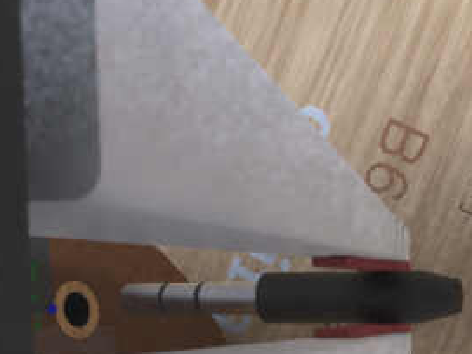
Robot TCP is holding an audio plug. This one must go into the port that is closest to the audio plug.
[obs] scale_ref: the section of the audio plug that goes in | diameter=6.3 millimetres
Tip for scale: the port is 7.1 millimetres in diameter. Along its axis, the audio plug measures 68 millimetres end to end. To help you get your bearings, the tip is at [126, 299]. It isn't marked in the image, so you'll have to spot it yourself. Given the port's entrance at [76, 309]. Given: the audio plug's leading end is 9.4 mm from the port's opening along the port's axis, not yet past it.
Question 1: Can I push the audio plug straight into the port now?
Not yet. Swing the audio plug's tail end 5 degrees up in the image and 3 degrees towards the camera, pivoting on its tip. Shift the audio plug 0.9 mm down in the image and 2.7 mm towards the camera. Then slide it straight in.
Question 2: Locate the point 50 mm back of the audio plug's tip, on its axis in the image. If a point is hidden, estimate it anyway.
[366, 297]
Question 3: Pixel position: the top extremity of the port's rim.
[74, 291]
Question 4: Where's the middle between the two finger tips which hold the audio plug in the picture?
[395, 296]
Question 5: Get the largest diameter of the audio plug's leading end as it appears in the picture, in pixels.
22 px
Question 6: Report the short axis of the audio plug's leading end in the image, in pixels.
14 px
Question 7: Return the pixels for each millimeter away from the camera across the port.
3.8
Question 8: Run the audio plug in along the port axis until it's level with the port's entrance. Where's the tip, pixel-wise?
[86, 303]
